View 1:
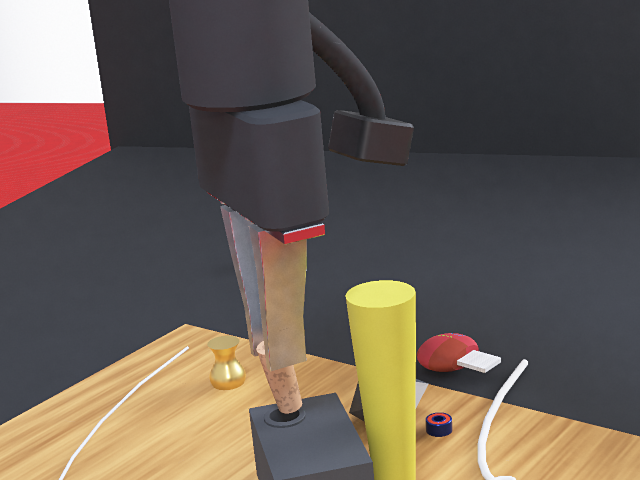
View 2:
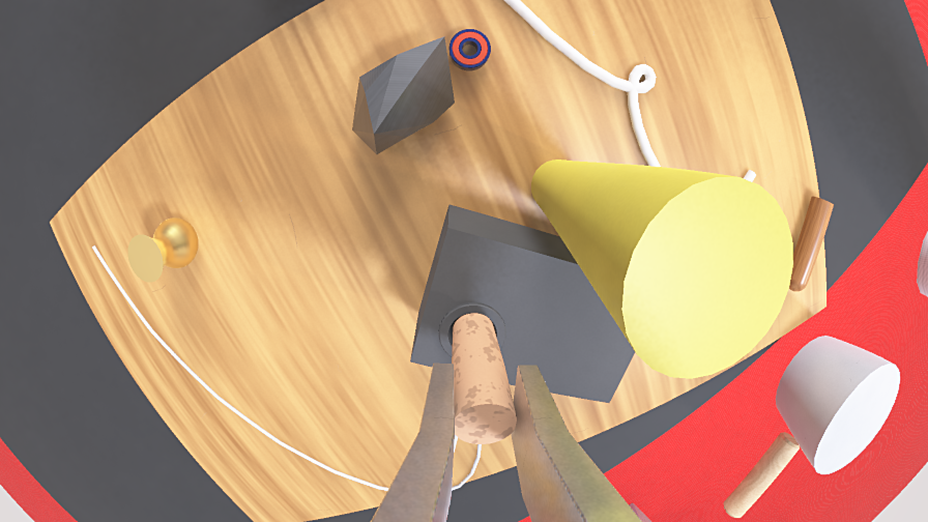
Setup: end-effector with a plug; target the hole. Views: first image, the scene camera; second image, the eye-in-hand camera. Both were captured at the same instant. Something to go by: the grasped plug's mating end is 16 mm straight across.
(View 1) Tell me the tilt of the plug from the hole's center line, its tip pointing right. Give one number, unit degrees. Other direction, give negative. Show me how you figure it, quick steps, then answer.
Tip at (290, 405)
20 mm back along its center line: (281, 376)
If it were straight, that would be at (287, 373)
The difference has a component of 5.9 px left
At about 1.81 px/mm, that's 5.9 / 1.81 = 3.3 mm
Its back end leans asin(3.3 / 20) = 9° that way, so its tip points right
Answer: +9

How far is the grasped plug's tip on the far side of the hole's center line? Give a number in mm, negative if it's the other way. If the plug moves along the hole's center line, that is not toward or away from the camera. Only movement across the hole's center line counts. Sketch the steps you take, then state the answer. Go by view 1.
View 1: tip at (290, 405), hole at (284, 414)
View 2: tip at (473, 329), hole at (472, 335)
Let g be the gap along the axis, d the offset away from view 1's camera, and s the offset to the right in view 1
s ≈ 3.9 mm
In view 1 it looks 4.5 mm out along the axis: 0.88 g + 0.47 d = 4.5
In view 2 it looks 0.4 mm across the axis (right is positive): -0.87 d + 0.5 s = 0.4
Solving: g = 4.2 mm, d = 1.8 mm
Answer: +1.8

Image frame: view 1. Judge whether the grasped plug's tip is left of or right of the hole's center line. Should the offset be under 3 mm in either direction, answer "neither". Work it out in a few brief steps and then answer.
Tip at (290, 405), hole at (284, 414)
Gap along the axis ≈ 4.1 mm
Pushed straight in, it lands at (291, 412)
Its miss has a component of 7.0 px right
Scale that way ≈ 1.79 px/mm
Offset = 7.0 / 1.79 = 3.9 mm
Answer: right

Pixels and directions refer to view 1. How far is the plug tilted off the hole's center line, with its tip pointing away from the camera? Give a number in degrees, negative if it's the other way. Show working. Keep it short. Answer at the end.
Tip at (290, 405)
20 mm back along its center line: (281, 376)
If it were straight, that would be at (287, 373)
The difference has a component of 1.7 px towards the camera
At about 0.81 px/mm, that's 1.7 / 0.81 = 2.1 mm
Its back end leans asin(2.1 / 20) = 6° that way, so its tip points away from the camera
Answer: +6
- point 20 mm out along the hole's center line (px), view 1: (280, 382)
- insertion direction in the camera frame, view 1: [0.09, 0.94, 0.34]
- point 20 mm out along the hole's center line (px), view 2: (475, 365)
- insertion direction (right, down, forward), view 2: [-0.03, -0.30, 0.95]
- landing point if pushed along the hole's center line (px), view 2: (472, 324)

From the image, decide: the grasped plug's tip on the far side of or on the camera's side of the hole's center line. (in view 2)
camera's side

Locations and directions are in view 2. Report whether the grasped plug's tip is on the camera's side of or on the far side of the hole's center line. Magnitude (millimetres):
camera's side, 4.3 mm
